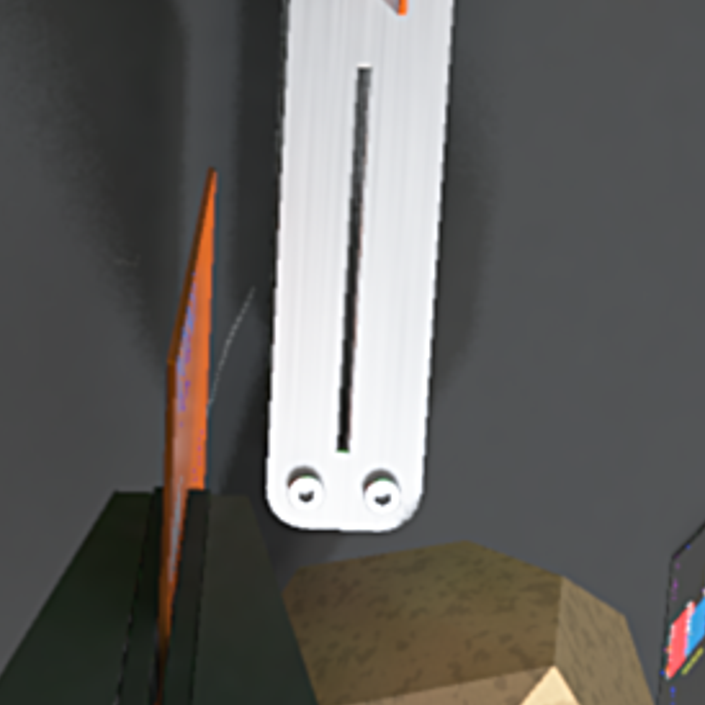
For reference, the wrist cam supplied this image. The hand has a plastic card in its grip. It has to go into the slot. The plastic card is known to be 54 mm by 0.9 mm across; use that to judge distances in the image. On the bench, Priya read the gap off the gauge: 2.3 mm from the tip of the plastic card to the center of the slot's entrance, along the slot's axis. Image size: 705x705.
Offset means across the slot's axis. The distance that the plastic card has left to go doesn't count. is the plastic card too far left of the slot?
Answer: yes
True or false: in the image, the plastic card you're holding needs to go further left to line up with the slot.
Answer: False
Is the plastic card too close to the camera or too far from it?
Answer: Too far
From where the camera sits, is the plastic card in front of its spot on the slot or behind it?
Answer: behind
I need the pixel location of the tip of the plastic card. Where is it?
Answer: (204, 357)
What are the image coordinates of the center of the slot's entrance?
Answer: (353, 263)
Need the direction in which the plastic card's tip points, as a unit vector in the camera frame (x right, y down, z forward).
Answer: [0.00, -0.19, 0.98]
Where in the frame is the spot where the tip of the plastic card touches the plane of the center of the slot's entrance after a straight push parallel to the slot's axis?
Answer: (205, 352)
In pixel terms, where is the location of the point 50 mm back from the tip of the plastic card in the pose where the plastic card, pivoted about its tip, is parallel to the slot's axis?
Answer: (186, 501)
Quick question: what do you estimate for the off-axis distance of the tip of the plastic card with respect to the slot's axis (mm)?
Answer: 24.2 mm
